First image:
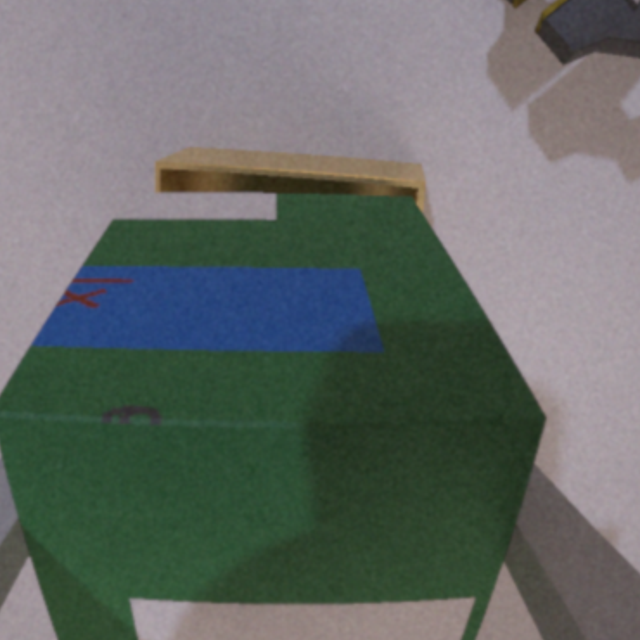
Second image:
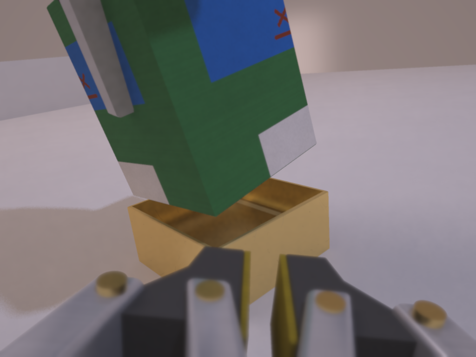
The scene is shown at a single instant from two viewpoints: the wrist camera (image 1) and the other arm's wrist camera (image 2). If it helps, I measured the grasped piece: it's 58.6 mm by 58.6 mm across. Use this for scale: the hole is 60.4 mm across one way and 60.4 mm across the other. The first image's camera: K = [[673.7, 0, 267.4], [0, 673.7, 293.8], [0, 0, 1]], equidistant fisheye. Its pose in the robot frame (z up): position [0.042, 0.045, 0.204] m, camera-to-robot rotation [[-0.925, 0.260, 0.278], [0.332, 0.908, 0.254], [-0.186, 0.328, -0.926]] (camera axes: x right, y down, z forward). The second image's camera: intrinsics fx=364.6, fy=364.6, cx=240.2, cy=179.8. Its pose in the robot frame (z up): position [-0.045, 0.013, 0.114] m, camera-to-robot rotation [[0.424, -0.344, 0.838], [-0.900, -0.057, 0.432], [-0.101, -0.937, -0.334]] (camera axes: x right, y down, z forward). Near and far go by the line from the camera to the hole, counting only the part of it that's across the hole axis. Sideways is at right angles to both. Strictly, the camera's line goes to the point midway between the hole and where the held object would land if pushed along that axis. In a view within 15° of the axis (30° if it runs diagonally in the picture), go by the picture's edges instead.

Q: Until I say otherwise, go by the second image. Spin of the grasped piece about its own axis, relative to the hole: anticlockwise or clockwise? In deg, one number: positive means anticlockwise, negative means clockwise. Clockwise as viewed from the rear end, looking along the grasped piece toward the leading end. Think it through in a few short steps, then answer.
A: Across its leading end, its midline runs from x=168, y=205 to x=266, y=143
Matched to the hole, that would run from x=167, y=205 to x=267, y=143
So it's rolled about 1° anticlockwise
So: 1

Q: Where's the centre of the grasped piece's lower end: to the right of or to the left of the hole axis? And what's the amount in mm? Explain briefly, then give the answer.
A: Leading end at x=222, y=171, hole at x=225, y=198
Gap along the axis ≈ 13.1 mm
Pushed straight in, it lands at x=225, y=199
Its miss has a component of 0.2 px to the right
Scale that way ≈ 2.26 px/mm
Offset = 0.2 / 2.26 = 0.1 mm
So: 0.1 mm right

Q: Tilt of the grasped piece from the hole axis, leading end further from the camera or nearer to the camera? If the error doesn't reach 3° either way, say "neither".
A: neither

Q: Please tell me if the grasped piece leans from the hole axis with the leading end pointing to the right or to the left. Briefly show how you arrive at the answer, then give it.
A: Leading end at x=222, y=171
50 mm back along its center line: x=181, y=53
If it were straight, that would be at x=207, y=48
The difference has a component of 26.0 px to the left
At about 2.63 px/mm, that's 26.0 / 2.63 = 9.9 mm
Its rear end leans asin(9.9 / 50) = 11° that way, so its leading end points to the right
So: right
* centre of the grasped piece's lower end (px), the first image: x=269, y=319
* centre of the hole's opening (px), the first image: x=279, y=300
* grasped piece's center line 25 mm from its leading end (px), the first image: x=268, y=379
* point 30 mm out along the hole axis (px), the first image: x=254, y=351
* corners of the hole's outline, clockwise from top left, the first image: x=160, y=168, x=418, y=187, x=390, y=423, x=163, y=394
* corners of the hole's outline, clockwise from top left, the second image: x=131, y=206, x=231, y=169, x=323, y=191, x=215, y=248
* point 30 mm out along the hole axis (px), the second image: x=217, y=132
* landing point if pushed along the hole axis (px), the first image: x=279, y=299

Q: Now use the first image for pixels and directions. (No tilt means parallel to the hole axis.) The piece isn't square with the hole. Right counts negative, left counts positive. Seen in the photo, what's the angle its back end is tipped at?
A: -12°

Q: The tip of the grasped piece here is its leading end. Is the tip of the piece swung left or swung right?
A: It's swung left.

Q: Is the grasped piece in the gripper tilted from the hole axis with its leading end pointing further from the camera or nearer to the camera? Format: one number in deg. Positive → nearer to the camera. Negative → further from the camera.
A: 1
